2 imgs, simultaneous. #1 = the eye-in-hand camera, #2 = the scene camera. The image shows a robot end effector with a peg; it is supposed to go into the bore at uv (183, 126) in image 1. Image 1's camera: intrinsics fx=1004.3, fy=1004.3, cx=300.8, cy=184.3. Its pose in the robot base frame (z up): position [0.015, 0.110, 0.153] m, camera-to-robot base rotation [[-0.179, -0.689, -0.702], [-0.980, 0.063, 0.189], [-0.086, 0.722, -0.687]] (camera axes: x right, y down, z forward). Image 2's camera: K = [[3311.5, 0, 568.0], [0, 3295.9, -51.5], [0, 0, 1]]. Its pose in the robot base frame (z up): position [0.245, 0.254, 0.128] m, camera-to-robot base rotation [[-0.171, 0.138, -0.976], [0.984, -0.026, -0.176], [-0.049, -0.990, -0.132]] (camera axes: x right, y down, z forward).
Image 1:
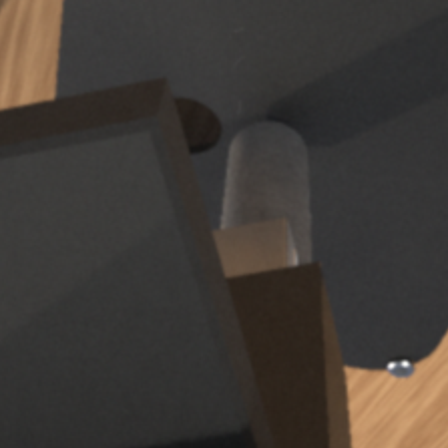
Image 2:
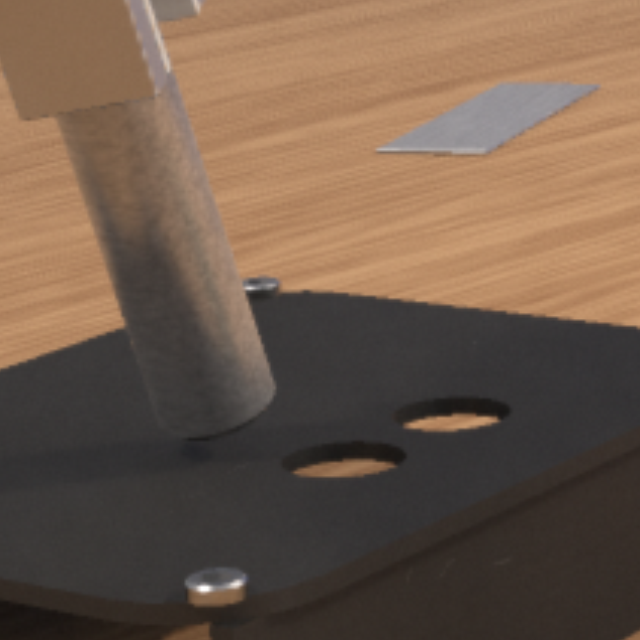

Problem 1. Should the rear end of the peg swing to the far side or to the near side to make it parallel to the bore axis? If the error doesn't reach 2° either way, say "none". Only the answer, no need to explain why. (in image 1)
Far side

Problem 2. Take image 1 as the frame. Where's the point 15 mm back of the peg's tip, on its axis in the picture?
(267, 195)

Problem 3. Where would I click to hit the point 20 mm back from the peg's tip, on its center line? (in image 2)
(169, 260)

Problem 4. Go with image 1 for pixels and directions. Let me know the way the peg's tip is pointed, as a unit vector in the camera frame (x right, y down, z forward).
[-0.01, -0.49, 0.87]

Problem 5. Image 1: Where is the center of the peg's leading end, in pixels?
(268, 153)

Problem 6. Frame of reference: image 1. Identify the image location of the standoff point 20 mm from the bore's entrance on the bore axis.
(163, 209)

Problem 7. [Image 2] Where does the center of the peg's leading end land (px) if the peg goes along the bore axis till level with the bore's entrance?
(222, 448)

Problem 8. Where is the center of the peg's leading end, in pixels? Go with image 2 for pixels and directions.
(219, 413)

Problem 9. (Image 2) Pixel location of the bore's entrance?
(343, 459)

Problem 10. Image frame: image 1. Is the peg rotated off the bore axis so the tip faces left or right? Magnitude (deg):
2° left

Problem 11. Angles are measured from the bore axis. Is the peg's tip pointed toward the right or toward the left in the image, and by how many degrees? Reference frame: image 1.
Toward the left, 2°

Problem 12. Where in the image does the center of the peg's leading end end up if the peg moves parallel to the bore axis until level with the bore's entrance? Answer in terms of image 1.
(270, 137)

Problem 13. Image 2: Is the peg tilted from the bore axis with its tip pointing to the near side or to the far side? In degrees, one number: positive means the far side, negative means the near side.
13
